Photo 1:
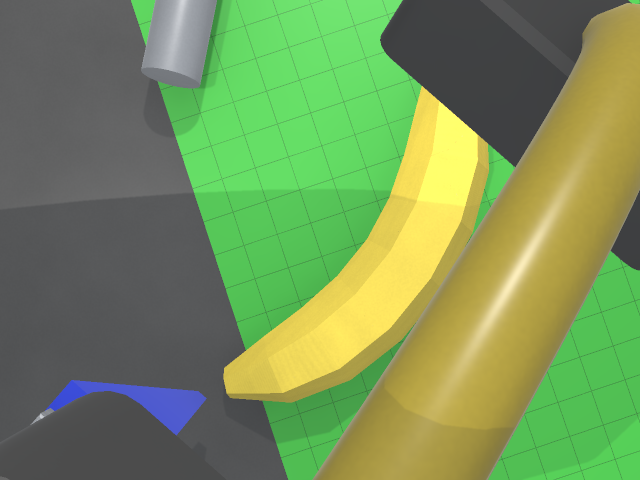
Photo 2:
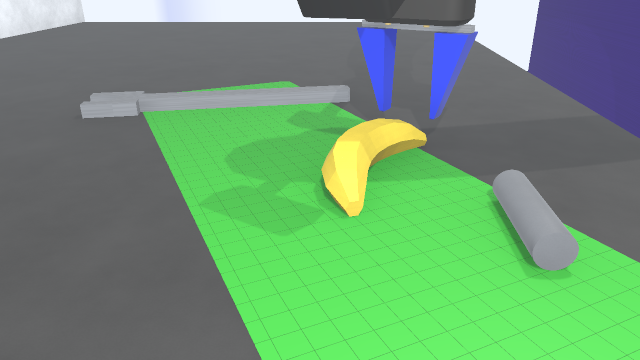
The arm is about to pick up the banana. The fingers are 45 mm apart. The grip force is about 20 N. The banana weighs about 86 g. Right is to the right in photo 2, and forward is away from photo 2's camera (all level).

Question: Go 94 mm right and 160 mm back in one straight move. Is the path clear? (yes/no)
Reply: yes
